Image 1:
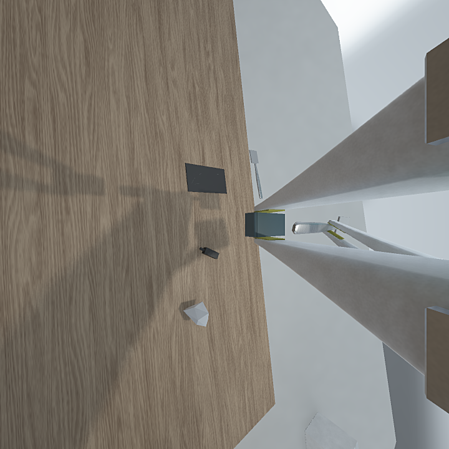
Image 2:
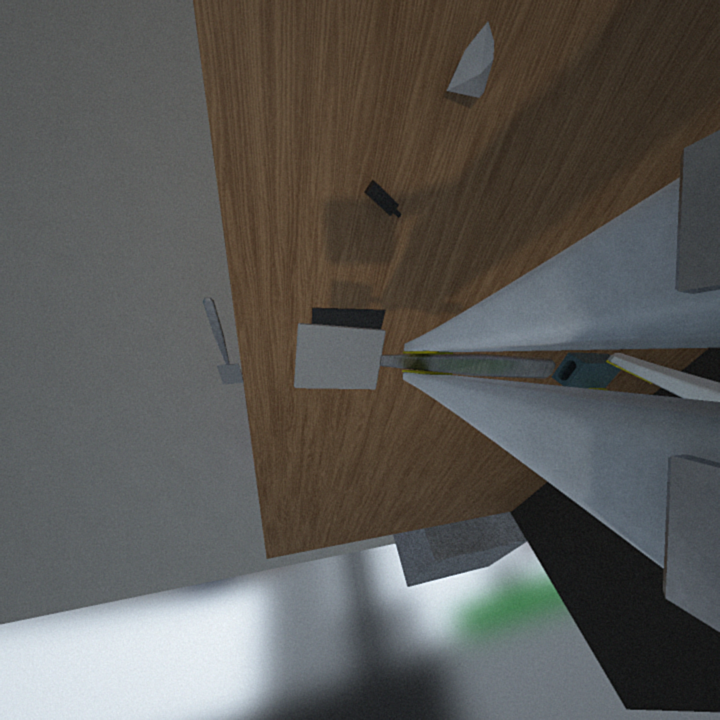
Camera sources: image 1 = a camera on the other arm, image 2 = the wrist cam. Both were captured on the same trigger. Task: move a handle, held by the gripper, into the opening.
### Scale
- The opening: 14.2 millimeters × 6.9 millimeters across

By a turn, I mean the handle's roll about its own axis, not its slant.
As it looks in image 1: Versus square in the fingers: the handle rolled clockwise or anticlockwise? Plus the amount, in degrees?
Anticlockwise, 20 degrees

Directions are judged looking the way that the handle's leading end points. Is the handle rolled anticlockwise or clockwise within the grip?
Clockwise

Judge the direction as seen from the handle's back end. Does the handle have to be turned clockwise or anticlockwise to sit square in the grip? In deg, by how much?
Anticlockwise, 20 degrees
